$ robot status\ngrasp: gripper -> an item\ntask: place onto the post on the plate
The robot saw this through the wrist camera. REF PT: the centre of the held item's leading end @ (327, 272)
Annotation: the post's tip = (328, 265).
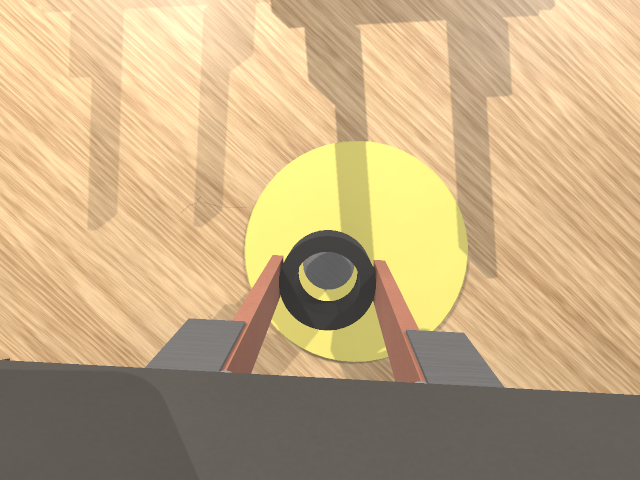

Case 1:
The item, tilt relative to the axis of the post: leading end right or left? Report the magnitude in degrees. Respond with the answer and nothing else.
right, 0.2 deg

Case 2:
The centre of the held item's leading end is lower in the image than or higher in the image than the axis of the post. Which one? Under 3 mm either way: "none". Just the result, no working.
none

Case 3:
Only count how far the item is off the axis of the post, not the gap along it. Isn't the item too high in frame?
No

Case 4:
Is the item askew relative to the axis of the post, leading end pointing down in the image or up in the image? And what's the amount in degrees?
up, 3.5 deg

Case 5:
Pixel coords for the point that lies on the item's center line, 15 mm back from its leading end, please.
(327, 281)

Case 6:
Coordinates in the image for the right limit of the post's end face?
(350, 265)

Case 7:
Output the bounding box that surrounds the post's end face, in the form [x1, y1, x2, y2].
[306, 243, 350, 286]

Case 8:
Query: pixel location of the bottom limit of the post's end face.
(328, 286)

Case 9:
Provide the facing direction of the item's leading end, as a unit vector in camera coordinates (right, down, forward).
[0.03, -0.15, 0.99]

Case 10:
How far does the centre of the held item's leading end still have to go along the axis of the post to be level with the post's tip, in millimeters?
Hard to tell from nearly end-on: probably 0 to 16 mm. A look from the side would settle it.

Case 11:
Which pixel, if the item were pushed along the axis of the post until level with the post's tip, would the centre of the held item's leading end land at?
(328, 269)

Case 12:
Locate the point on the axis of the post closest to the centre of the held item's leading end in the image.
(328, 268)

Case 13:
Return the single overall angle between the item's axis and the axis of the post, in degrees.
3.5 deg
